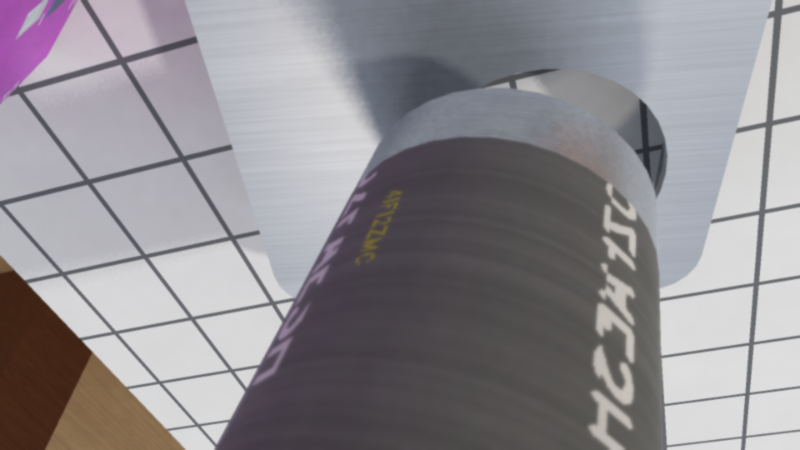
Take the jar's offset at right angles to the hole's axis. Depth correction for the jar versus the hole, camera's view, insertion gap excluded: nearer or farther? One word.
farther
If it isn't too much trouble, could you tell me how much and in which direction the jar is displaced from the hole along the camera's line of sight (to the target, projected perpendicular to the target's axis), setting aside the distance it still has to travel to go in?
14 mm toward the camera
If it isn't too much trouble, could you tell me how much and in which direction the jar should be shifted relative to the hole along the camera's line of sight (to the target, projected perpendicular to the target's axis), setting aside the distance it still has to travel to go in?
14 mm away from the camera
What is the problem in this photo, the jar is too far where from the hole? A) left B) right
A
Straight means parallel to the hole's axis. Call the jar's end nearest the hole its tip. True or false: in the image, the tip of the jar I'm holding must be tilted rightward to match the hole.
False
